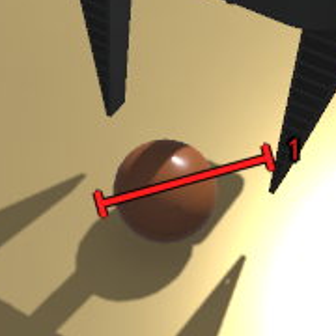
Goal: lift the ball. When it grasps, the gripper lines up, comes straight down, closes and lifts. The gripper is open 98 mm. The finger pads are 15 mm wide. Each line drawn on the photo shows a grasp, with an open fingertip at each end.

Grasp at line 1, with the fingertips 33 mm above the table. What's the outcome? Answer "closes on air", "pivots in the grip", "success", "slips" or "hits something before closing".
success
